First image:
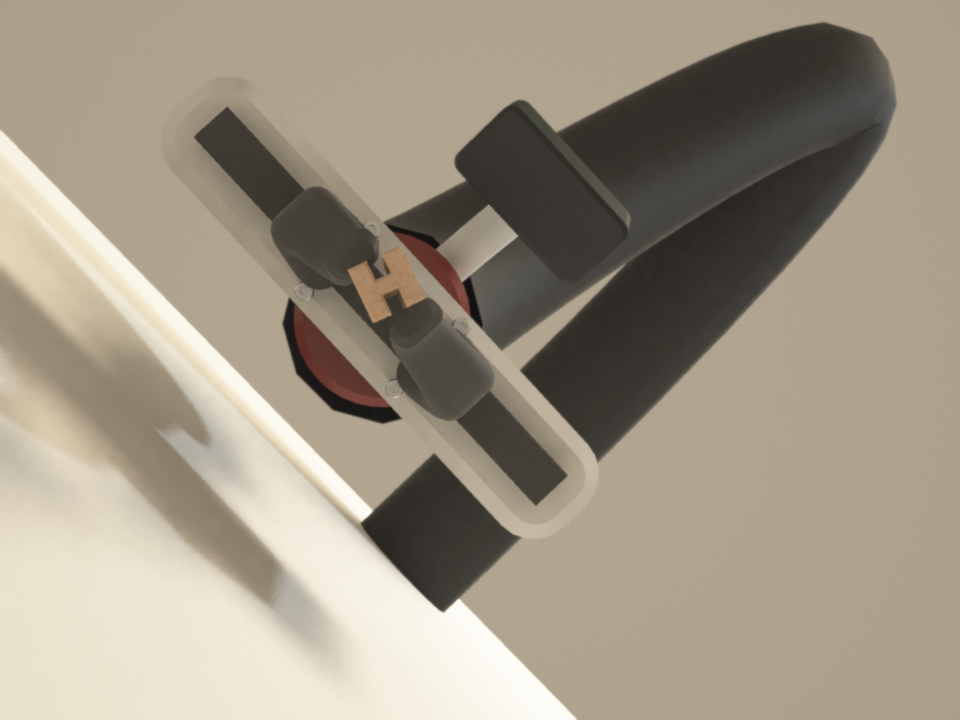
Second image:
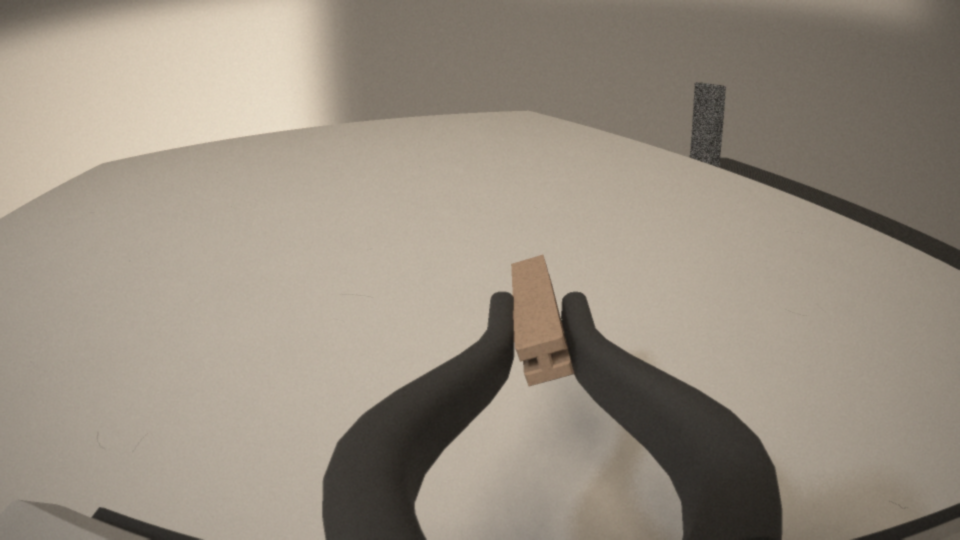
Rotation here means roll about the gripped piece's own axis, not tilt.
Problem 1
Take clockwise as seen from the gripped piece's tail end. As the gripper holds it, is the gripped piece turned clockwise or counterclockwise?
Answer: Counterclockwise
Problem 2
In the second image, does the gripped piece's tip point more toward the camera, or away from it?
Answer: Away
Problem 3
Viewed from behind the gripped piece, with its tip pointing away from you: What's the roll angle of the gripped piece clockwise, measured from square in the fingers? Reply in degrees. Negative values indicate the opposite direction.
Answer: -17
